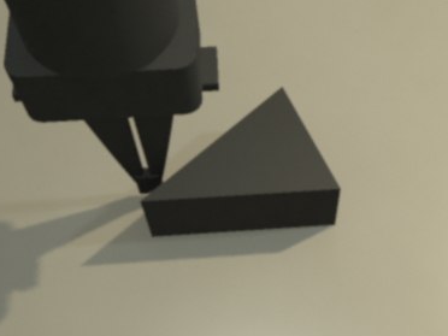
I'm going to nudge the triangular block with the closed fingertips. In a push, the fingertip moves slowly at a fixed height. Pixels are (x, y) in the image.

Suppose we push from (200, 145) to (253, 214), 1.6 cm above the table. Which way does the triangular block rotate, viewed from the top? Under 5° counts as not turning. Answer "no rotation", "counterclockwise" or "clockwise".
counterclockwise
